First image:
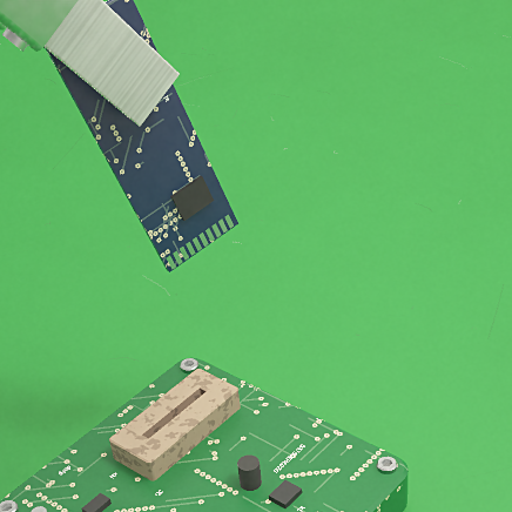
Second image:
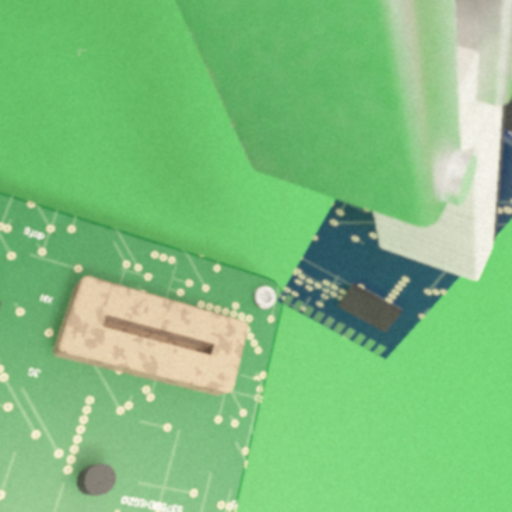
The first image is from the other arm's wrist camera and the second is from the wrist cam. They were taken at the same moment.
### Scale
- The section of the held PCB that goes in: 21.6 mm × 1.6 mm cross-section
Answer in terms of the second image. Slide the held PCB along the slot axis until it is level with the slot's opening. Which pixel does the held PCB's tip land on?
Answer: (246, 357)
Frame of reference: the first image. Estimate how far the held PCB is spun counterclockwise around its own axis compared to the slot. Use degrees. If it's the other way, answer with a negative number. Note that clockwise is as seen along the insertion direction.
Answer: -18
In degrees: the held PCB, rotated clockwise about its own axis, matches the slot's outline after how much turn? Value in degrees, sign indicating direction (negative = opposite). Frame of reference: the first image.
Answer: -18
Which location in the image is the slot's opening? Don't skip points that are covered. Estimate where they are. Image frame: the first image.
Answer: (174, 412)
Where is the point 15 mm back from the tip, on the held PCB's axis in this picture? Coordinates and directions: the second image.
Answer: (360, 289)
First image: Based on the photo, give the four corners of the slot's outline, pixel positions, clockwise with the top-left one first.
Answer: (141, 434), (199, 387), (206, 391), (148, 438)
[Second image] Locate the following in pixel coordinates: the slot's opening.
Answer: (160, 335)
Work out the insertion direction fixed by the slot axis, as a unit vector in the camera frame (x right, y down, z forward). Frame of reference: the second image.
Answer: [-0.55, 0.29, 0.78]
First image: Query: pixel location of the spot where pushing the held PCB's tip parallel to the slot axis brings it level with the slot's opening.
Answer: (220, 374)
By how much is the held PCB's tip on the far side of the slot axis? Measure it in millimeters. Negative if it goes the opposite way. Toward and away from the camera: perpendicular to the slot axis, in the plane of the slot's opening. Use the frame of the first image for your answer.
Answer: 12.7
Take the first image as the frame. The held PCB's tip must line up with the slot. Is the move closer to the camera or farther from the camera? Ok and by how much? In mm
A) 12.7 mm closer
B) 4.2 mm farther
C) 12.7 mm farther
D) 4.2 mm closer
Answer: A
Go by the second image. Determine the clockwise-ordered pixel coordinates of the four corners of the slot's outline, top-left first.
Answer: (106, 314), (214, 343), (211, 355), (102, 326)
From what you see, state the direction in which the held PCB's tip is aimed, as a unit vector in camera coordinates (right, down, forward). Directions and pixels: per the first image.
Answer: [0.33, 0.66, 0.68]
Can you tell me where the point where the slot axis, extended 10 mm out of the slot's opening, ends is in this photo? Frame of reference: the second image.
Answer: (175, 327)
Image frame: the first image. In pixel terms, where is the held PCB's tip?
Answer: (203, 247)
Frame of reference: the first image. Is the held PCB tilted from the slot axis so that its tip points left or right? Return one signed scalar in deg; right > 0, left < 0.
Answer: 17
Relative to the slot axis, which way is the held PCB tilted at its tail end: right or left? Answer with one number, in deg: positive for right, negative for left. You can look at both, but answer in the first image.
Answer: -17
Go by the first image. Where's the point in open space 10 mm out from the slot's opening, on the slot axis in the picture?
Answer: (169, 384)
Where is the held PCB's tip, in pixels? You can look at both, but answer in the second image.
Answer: (333, 327)
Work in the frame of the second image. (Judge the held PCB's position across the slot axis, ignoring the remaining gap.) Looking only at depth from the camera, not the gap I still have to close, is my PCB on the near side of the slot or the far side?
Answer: It's on the far side.
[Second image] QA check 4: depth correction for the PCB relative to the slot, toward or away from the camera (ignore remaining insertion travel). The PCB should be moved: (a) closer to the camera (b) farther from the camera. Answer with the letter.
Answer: a
